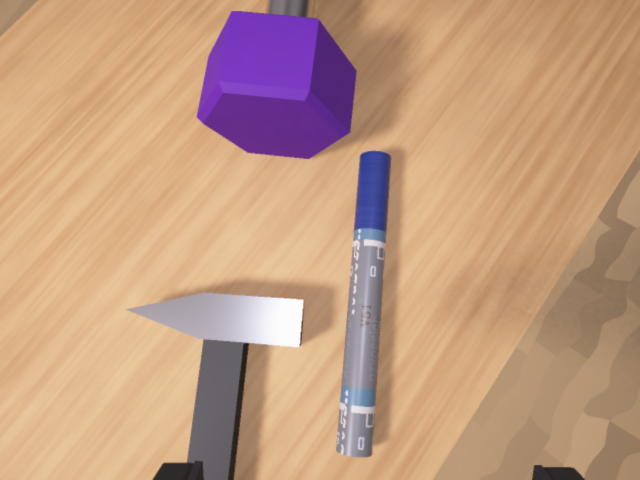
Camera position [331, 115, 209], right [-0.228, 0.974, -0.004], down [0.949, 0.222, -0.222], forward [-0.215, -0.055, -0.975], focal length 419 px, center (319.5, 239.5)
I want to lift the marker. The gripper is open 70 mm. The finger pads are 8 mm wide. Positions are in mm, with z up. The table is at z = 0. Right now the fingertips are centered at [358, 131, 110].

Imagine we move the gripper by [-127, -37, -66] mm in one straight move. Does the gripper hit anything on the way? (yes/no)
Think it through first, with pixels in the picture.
Path of the gripper's tip: [367, 477] to [327, 94]
Height above the table: 110 mm to 44 mm
After 135 mm, a finger hits the dumbbell at [244, 102].
Answer: yes

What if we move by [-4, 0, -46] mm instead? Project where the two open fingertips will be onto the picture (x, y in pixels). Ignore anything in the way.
[246, 417] and [463, 419]

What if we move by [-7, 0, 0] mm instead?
[213, 442] and [534, 446]

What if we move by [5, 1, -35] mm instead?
[235, 456] and [474, 458]
